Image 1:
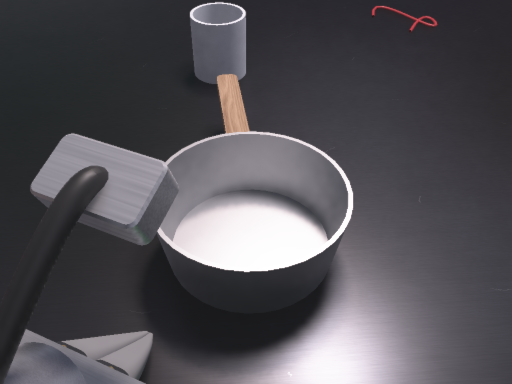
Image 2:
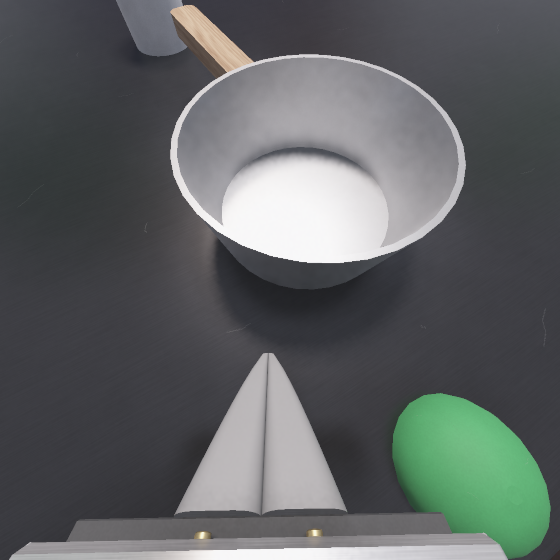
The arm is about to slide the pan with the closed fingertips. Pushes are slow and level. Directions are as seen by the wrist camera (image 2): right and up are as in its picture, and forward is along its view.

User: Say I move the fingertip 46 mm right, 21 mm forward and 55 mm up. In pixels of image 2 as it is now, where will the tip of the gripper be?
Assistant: [333, 269]

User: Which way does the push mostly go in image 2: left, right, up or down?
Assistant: up

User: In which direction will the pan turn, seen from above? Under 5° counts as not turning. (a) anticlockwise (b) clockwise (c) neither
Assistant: a
